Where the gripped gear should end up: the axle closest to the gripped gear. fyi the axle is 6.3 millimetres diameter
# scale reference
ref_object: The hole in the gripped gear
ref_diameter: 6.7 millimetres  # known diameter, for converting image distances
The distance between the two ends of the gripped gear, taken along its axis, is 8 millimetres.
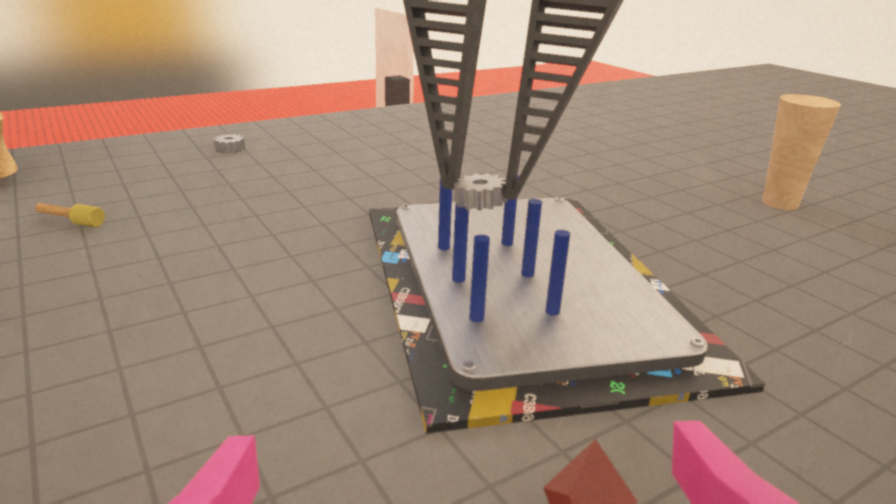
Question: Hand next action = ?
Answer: Tilt the gripped gear's top 5° to the right, pivoting on its bottom. Shift the gripped gear 8 mm to the left and 2 mm further from the camera. Then guide it straight on.

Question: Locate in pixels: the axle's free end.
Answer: (462, 205)

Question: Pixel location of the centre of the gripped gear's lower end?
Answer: (480, 201)

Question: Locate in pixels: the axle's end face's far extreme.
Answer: (462, 202)

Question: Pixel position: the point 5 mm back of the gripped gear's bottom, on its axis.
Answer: (480, 189)

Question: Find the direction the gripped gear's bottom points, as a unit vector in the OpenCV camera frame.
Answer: [0.05, 0.90, 0.43]

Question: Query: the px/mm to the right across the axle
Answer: 2.4

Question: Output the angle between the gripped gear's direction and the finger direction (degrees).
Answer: 15°

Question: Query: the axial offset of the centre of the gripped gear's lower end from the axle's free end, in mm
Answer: 3 mm

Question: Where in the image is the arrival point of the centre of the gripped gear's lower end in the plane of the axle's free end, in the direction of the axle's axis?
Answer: (480, 208)

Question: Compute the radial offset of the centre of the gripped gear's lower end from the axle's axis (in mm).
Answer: 8 mm
